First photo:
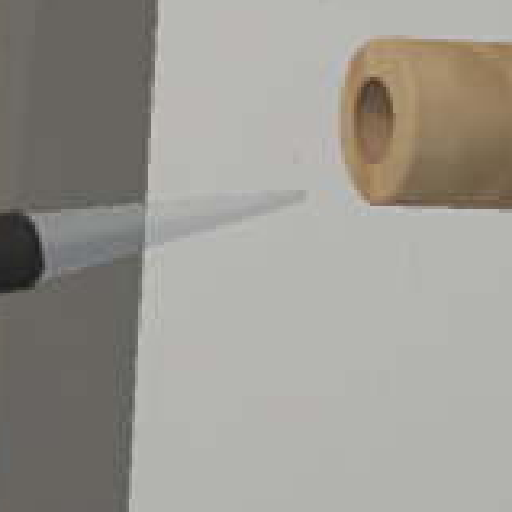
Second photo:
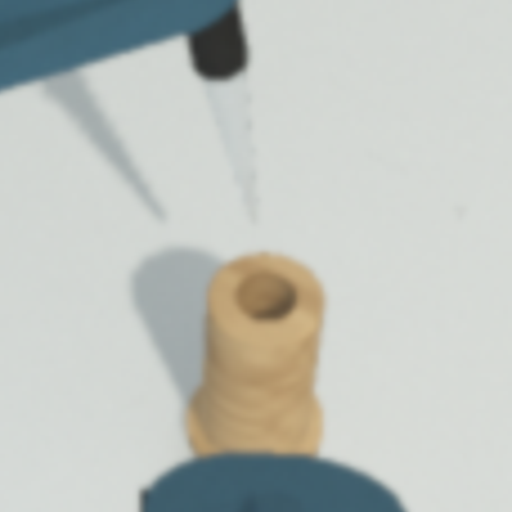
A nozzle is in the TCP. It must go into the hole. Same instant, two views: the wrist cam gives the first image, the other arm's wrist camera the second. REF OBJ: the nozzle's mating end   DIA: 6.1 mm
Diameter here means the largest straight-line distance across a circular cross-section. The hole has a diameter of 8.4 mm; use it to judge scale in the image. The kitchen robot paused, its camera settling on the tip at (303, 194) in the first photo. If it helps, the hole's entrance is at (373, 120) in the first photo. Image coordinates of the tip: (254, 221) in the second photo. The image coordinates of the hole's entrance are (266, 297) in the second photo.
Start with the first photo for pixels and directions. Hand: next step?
Tilt the nozzle's back end 12 degrees up in the image and 3 degrees away from the camera, pivoting on its tip. Move the nozzle 7 mm up in the image and 6 mm toward the camera. Then guide it straight in.
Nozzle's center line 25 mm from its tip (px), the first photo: (63, 241)
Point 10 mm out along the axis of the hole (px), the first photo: (272, 116)
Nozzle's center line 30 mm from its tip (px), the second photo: (219, 54)
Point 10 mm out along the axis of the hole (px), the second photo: (270, 250)
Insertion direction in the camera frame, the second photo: [-0.07, 0.64, 0.76]
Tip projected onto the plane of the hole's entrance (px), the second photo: (253, 241)
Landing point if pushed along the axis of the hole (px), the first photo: (344, 196)
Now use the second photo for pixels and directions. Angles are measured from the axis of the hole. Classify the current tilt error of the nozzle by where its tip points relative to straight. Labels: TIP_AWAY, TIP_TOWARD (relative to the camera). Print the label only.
TIP_TOWARD
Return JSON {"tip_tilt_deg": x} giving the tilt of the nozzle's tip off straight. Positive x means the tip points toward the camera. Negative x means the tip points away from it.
{"tip_tilt_deg": 4}
